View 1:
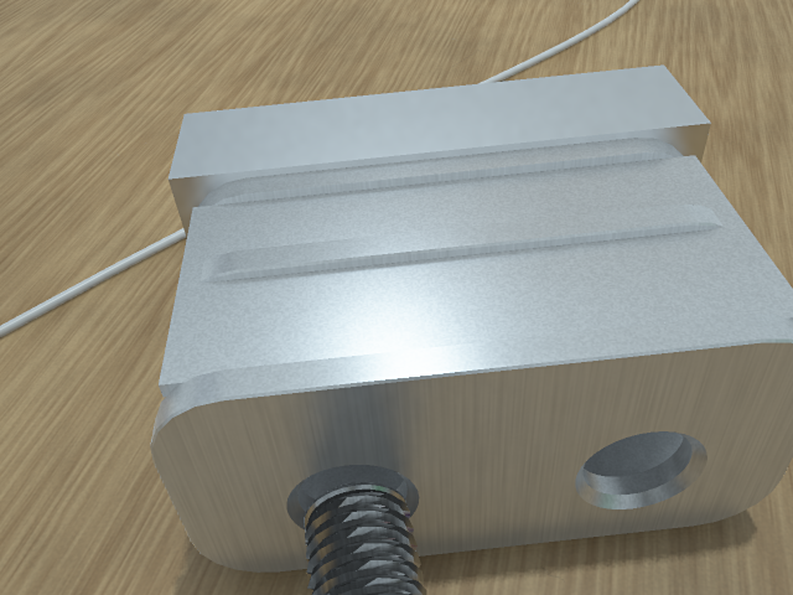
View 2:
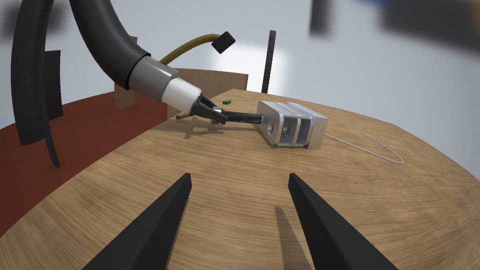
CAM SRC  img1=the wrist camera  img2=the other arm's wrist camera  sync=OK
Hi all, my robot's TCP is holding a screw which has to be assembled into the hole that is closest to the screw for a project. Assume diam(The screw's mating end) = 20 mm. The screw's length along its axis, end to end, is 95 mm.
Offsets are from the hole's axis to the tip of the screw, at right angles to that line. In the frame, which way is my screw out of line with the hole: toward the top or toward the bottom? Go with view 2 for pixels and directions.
bottom
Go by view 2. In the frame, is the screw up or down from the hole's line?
It's down from the line in the frame.
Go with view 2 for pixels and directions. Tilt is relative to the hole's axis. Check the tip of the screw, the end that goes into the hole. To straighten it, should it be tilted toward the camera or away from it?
Toward the camera
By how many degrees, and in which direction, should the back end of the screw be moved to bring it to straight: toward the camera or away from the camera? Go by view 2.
5°, away from the camera
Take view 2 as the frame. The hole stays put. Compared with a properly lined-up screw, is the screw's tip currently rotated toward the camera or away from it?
The tip is rotated 5° away from the camera.
